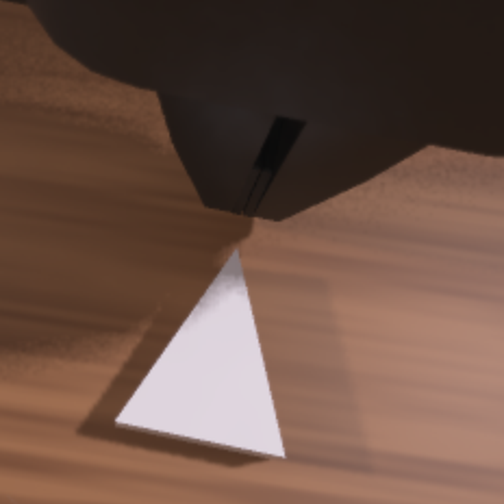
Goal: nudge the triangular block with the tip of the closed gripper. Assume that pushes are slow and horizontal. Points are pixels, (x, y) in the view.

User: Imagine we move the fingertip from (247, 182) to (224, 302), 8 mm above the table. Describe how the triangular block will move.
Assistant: It slides along with almost no turn.
